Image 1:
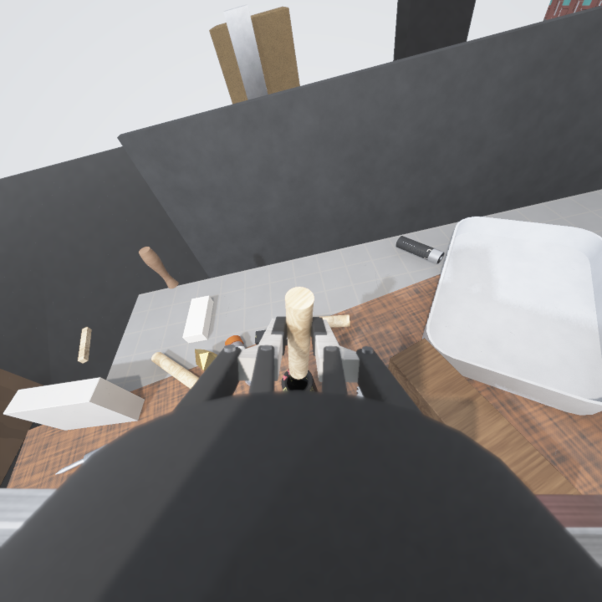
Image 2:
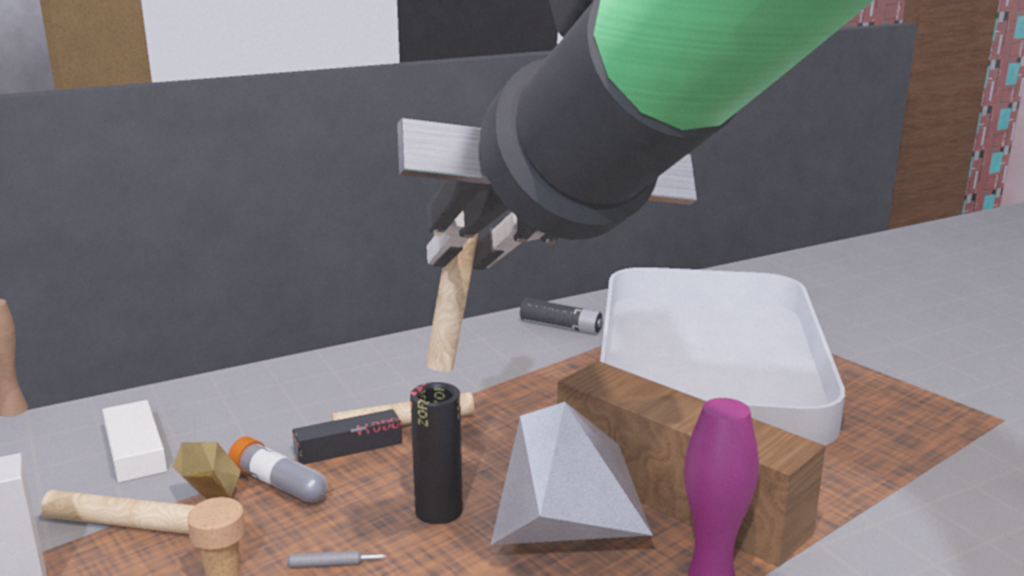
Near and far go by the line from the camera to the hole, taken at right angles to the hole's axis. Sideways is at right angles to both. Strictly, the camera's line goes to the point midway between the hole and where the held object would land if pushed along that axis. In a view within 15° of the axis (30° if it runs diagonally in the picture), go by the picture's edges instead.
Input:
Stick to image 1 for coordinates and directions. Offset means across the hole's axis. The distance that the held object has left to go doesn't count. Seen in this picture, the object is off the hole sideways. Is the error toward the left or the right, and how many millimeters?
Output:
Toward the right, 5.0 mm
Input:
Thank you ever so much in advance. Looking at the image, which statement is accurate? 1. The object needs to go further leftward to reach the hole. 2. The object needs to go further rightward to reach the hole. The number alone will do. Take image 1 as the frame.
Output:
1
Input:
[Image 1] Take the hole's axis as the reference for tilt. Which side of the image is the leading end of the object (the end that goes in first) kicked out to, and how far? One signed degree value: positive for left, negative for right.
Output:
9.8°
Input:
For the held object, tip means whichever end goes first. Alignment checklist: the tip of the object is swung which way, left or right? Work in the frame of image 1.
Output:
left
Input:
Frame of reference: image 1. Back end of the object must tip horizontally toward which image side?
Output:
Left
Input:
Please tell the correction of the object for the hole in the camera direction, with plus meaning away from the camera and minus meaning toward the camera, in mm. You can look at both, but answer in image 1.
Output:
-1.4 mm
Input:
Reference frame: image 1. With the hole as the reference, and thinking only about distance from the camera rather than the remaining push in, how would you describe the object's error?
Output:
Further from the camera than the target
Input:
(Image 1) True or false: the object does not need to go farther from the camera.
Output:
True
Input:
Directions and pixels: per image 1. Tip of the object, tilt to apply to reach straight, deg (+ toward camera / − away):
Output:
5.4°
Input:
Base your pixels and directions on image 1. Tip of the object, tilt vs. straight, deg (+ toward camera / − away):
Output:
-5.4°
